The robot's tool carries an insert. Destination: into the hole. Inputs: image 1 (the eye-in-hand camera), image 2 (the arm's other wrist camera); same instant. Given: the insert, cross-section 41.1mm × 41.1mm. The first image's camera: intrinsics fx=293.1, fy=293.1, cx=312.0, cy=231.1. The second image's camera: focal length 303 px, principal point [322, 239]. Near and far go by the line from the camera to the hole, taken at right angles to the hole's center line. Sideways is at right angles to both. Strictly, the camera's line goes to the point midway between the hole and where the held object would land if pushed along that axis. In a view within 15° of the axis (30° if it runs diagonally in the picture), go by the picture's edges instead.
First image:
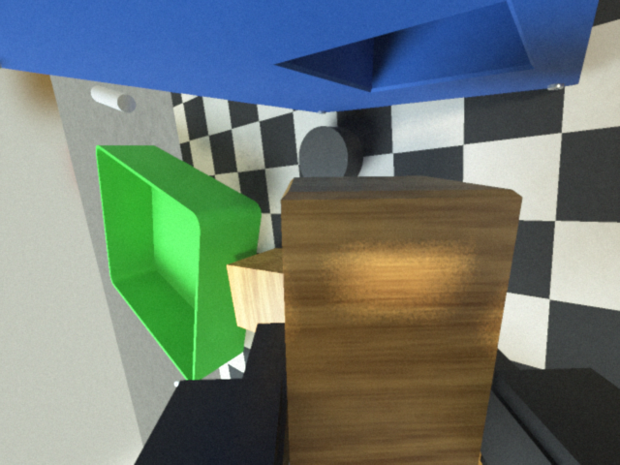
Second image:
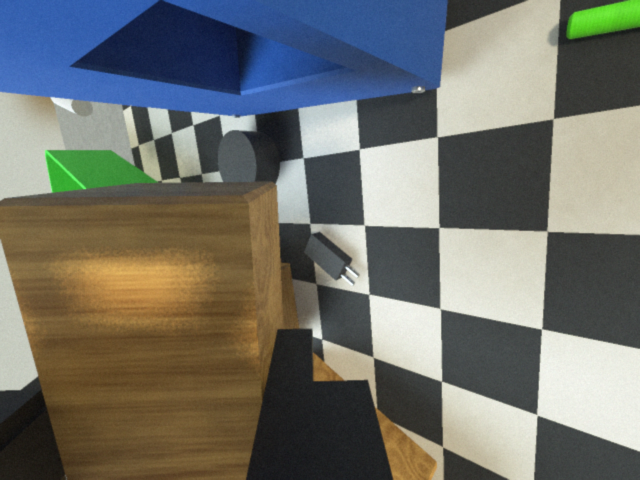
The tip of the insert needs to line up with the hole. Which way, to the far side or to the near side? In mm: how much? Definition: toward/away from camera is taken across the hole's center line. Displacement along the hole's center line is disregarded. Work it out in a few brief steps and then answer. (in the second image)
The second image: tip at [175, 187], hole at [218, 68]
The first image: tip at [374, 181], hole at [409, 66]
Let g be the gap along the axis, d the offset away from the second image's camera, and s the offset to the right in the second image
s ≈ -12.2 mm
In the second image it looks 24.3 mm out along the axis: 0.97 g + 0.23 d + 0.02 s = 24.3
In the first image it looks -6.1 mm across the axis (right is positive): -0.61 d + 0.79 s = -6.1
Solving: g = 26.7 mm, d = -5.8 mm
So: 5.8 mm to the far side
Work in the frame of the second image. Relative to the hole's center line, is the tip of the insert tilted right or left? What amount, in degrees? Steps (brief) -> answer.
Tip at [175, 187]
50 mm back along its center line: [199, 376]
If it were straight, that would be at [201, 373]
The difference has a component of 2.2 px left
At about 4.09 px/mm, that's 2.2 / 4.09 = 0.5 mm
Its back end leans asin(0.5 / 50) = 1° that way, so its tip points right
So: 1° right
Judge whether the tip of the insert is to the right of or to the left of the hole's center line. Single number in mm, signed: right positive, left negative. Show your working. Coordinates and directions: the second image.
Tip at [175, 187], hole at [218, 68]
Gap along the axis ≈ 26.6 mm
Pushed straight in, it lands at [157, 56]
Its miss has a component of 60.3 px left
Scale that way ≈ 4.95 px/mm
Offset = 60.3 / 4.95 = 12.2 mm
So: -12.2
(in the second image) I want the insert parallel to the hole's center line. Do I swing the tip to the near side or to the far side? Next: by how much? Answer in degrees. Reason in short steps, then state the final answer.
If it were straight, the insert would be seen about 95° from end-on
It's seen about 94° from end-on
Its back end leans 95 - 94 = 1° to the near side, so its tip points to the far side
So: 1° to the near side
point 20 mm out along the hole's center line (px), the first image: [403, 152]
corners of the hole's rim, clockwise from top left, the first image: [279, 64], [503, 4], [530, 68], [371, 91]
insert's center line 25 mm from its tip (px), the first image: [370, 280]
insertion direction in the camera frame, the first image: [-0.01, -0.96, -0.27]
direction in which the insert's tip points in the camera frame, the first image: [-0.01, -0.97, -0.24]
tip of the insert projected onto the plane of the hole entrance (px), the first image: [380, 54]
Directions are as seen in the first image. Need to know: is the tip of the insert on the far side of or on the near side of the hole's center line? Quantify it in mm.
11.7 mm to the near side
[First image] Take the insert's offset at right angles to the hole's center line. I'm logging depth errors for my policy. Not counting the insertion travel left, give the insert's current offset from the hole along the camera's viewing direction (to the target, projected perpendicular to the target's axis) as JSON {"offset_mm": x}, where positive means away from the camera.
{"offset_mm": -11.7}
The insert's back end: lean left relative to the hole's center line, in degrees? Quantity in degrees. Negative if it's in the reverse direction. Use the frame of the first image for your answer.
0
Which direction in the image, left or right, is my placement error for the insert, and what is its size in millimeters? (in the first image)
Left, 6.6 mm
